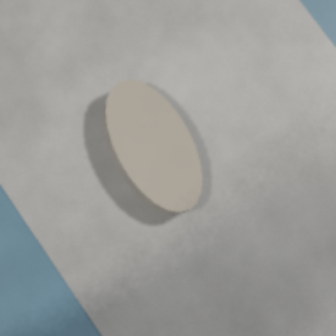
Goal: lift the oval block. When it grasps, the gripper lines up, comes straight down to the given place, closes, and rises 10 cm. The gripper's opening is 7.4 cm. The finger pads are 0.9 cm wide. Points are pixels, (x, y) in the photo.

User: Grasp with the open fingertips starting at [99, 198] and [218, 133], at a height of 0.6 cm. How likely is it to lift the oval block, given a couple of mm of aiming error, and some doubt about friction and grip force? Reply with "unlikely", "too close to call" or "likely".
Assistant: likely
